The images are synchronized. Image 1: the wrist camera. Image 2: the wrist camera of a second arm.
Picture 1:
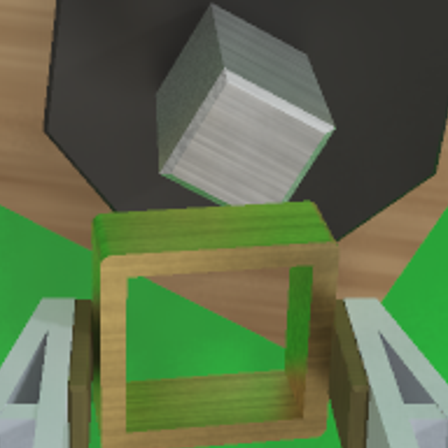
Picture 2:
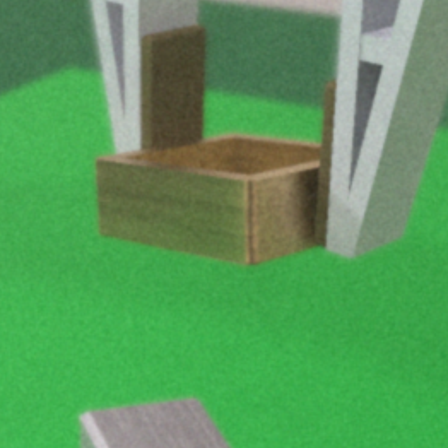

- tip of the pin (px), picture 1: (247, 154)
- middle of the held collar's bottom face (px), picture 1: (202, 303)
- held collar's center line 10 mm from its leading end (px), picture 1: (217, 348)
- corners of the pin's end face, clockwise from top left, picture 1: (227, 81), (325, 133), (266, 223), (170, 173)
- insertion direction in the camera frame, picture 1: [0.00, -0.31, 0.95]
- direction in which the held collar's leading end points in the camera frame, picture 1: [-0.13, -0.39, 0.91]
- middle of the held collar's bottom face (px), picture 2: (242, 231)
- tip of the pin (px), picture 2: (157, 429)
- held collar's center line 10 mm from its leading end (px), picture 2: (241, 158)
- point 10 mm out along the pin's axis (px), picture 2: (157, 369)
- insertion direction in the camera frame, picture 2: [-0.02, 0.86, 0.51]
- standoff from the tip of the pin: 31 mm
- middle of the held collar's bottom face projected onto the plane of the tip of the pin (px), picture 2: (234, 429)
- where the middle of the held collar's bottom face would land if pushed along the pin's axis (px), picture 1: (192, 204)

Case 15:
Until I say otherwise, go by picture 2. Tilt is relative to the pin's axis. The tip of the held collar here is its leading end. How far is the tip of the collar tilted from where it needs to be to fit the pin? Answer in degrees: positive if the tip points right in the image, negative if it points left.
+2°

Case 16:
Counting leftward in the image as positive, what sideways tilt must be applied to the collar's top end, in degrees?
-2°

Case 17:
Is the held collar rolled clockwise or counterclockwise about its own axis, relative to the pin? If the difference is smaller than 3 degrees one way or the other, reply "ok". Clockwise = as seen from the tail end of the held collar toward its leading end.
counterclockwise

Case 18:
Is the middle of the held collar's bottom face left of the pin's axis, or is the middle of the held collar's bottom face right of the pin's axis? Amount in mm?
right, 12 mm

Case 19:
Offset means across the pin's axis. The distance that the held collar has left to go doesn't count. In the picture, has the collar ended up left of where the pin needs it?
No

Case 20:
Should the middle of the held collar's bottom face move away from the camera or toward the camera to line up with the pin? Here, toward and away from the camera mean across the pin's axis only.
toward

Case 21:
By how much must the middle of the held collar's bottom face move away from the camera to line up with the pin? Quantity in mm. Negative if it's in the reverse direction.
-1

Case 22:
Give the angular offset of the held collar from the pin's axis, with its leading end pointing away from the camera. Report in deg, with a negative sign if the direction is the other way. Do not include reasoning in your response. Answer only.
-8
